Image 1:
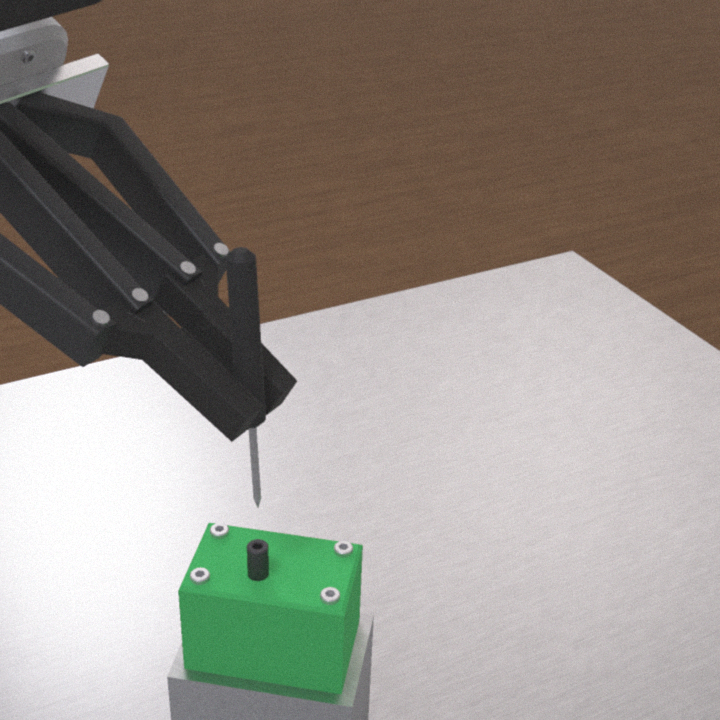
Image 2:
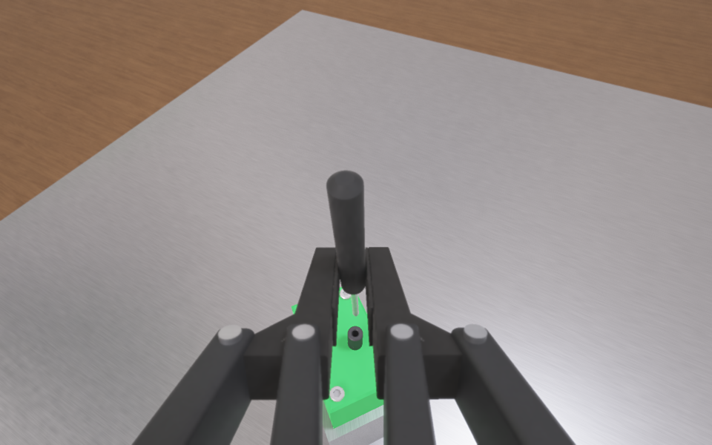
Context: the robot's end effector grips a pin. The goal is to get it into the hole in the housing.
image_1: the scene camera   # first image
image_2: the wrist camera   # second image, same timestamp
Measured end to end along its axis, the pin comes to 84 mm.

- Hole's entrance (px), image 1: [257, 545]
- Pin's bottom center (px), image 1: [257, 507]
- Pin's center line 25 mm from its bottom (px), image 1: [253, 437]
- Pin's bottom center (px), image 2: [356, 316]
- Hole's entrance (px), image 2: [355, 333]
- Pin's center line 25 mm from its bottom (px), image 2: [353, 290]
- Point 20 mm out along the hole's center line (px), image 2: [355, 313]
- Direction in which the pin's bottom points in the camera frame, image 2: [0.04, 0.55, 0.84]
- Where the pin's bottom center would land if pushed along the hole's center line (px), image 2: [355, 331]
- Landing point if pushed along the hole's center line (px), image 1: [258, 547]

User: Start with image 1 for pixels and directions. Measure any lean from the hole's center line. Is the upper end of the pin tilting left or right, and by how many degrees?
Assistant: Left, 2 degrees

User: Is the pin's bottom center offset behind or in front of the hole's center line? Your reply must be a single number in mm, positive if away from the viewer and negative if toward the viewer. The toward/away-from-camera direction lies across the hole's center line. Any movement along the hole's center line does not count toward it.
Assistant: -0.7

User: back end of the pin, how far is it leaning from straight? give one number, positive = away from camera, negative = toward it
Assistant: +4°

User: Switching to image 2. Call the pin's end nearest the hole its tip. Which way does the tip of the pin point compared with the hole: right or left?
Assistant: Right
